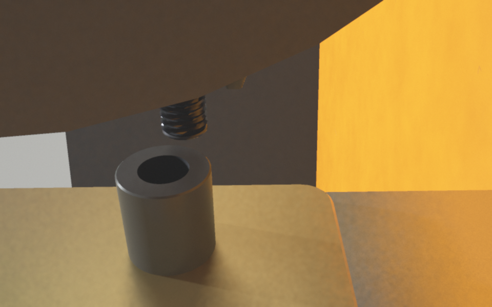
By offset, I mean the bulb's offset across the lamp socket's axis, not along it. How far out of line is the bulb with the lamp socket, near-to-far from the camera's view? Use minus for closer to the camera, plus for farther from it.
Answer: +11.2 mm

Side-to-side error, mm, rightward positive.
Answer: 6.3 mm

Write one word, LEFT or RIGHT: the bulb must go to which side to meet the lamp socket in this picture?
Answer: LEFT

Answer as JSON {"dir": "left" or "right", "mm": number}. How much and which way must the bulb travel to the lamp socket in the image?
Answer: {"dir": "left", "mm": 6.3}
